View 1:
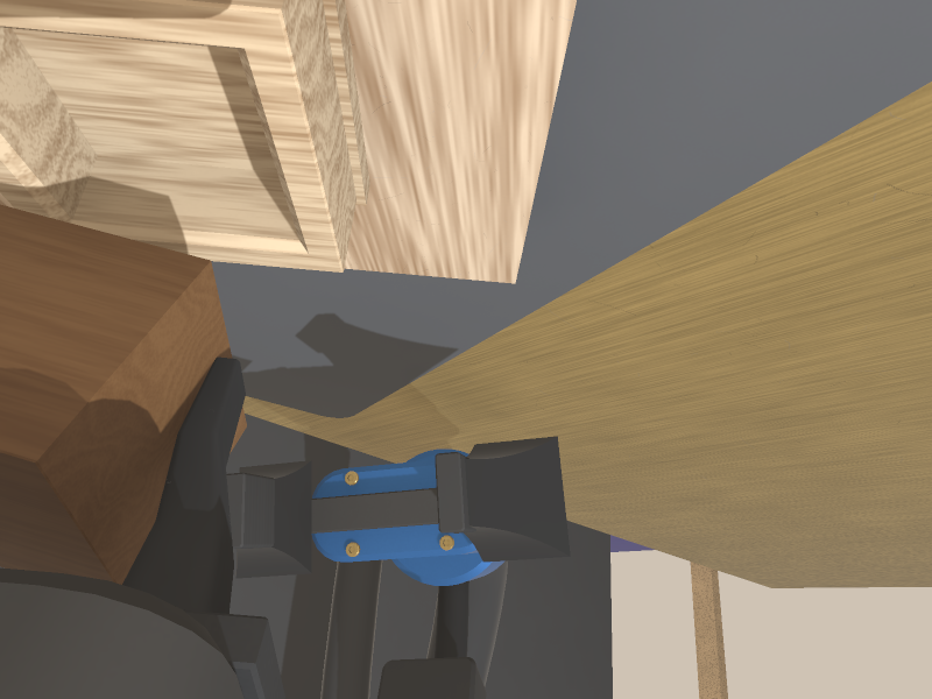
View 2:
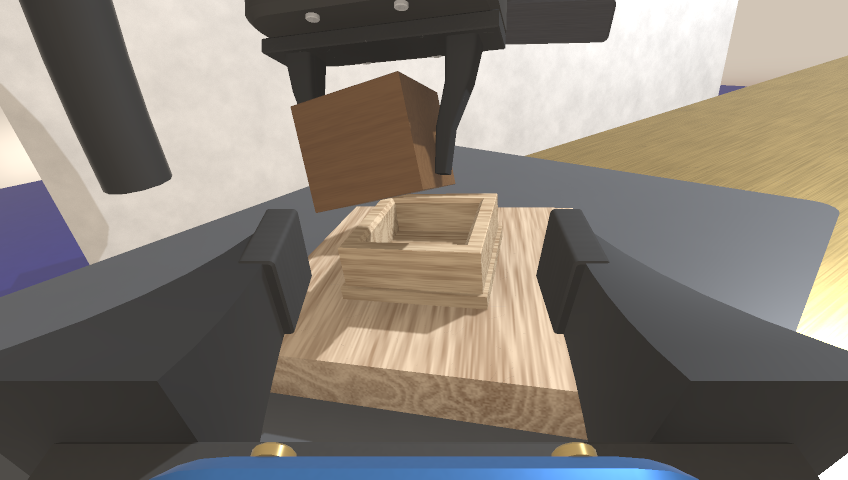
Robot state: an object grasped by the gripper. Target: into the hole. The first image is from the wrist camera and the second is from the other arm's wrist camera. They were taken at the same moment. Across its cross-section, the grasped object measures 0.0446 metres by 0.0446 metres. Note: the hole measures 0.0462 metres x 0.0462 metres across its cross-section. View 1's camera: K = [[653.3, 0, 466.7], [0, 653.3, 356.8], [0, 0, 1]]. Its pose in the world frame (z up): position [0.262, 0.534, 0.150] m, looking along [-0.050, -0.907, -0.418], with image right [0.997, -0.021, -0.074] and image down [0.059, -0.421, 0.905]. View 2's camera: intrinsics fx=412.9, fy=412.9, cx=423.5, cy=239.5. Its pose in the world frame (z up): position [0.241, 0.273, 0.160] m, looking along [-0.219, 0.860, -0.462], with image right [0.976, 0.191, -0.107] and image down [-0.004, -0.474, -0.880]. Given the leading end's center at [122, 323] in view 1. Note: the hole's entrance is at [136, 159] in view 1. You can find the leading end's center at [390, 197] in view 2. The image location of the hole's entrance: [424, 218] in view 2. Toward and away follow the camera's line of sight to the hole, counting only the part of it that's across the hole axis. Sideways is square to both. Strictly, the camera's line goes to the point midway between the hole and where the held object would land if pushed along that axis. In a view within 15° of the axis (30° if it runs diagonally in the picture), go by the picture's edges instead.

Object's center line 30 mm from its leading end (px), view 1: [6, 448]
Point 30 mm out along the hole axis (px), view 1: [79, 314]
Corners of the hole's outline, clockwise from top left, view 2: [394, 199], [479, 199], [463, 242], [362, 239]
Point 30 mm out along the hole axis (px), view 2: [417, 157]
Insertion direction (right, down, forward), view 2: [0.11, 0.88, 0.46]
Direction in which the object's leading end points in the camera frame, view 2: [0.21, 0.97, 0.11]
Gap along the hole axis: 20.2 mm
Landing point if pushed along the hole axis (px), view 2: [397, 240]
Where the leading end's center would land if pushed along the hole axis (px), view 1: [151, 234]
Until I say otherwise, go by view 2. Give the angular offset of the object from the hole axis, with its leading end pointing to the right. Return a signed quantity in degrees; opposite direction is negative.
4.3
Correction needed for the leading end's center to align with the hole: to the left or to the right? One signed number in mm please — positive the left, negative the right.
-13.6
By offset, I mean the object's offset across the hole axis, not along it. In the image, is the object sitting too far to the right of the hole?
No
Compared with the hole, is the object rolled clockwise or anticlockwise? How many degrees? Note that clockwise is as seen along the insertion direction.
Clockwise, 1.0°
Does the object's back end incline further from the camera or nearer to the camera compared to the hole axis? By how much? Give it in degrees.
Further, 21.4°
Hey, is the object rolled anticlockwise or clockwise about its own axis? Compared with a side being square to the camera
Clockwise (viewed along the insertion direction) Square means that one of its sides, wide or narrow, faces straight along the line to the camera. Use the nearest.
Clockwise
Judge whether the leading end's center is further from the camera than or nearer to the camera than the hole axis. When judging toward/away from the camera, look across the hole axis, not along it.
Nearer
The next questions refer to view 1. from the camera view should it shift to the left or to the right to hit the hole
to the left
